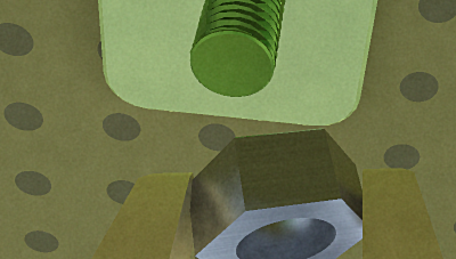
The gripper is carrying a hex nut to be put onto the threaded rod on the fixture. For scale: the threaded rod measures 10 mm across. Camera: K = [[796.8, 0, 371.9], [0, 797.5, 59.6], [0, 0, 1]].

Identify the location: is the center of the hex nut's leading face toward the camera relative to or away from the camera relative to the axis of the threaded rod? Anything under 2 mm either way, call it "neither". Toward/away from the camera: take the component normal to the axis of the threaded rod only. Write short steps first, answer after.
Leading end at (273, 172), threaded rod at (231, 66)
Gap along the axis ≈ 10.4 mm
Pushed straight on, it lands at (281, 109)
Its miss has a component of 34.6 px away from the camera
Scale that way ≈ 6.57 px/mm
Offset = 34.6 / 6.57 = 5.3 mm
=> Away
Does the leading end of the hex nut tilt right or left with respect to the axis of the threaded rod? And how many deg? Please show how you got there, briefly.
Leading end at (273, 172)
10 mm back along its center line: (289, 256)
If it were straight, that would be at (264, 244)
The difference has a component of 27.5 px right
At about 9.98 px/mm, that's 27.5 / 9.98 = 2.8 mm
Its rear end leans asin(2.8 / 10) = 16° that way, so its leading end points left
=> 16° left
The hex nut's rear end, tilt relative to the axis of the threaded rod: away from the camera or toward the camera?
Away
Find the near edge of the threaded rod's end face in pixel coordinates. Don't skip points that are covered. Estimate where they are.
(236, 33)
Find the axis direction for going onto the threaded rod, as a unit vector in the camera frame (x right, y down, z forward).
[-0.01, -0.61, 0.80]
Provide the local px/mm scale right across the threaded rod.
8.9
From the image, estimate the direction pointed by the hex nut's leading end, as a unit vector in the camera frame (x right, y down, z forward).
[-0.23, -0.78, 0.59]
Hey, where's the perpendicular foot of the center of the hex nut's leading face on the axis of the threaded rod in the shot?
(218, 127)
